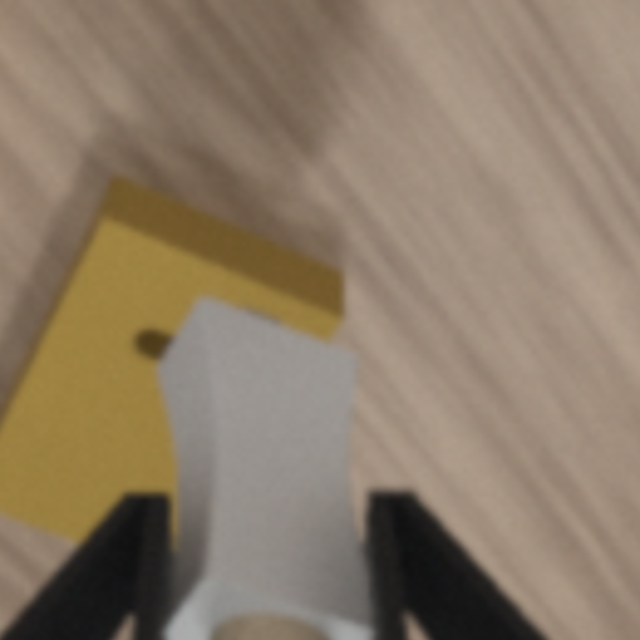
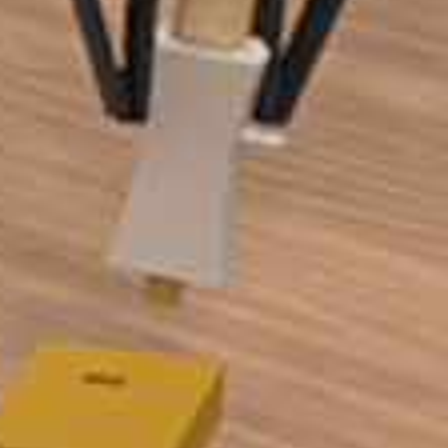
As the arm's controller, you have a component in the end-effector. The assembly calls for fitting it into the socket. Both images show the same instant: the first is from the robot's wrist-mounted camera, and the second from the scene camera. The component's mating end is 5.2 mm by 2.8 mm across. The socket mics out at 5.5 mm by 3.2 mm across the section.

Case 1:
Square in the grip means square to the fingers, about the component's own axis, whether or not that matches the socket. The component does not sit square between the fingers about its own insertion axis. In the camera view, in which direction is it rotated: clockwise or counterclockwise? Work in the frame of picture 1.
Clockwise
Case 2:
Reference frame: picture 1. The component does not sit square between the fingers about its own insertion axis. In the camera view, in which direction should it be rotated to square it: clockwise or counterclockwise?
Counterclockwise
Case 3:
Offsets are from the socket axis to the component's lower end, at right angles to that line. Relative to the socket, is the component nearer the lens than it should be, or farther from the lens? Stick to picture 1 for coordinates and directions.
Nearer
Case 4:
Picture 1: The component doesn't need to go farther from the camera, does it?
Yes, it does.
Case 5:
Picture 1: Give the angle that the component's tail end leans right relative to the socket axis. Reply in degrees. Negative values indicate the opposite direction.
5
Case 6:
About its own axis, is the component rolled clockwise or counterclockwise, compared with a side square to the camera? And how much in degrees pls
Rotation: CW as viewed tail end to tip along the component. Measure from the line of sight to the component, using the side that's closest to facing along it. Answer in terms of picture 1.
clockwise, 30 deg
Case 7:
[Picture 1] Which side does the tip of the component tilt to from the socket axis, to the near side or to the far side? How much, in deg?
near side, 3 deg
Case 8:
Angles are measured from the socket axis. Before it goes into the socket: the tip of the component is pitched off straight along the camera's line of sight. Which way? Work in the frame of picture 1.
Toward the lens
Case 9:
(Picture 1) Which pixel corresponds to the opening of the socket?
x=162, y=349
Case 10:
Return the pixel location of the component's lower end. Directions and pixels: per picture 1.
x=256, y=324
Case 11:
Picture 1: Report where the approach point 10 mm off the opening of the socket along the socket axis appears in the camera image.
x=151, y=417
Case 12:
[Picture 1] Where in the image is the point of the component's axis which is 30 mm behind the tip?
x=269, y=587
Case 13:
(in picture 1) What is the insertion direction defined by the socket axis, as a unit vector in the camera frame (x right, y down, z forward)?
[0.06, -0.61, 0.79]
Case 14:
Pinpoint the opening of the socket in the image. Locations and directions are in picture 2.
x=103, y=378
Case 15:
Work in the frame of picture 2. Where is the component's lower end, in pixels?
x=162, y=302
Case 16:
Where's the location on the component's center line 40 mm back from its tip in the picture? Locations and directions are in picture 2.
x=214, y=9
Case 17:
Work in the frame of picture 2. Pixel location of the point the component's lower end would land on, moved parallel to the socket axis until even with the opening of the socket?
x=158, y=353
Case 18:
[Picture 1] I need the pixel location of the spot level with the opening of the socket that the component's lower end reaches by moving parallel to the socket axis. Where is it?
x=260, y=279
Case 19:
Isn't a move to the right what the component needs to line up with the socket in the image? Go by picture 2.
No
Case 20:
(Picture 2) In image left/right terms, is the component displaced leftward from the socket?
No
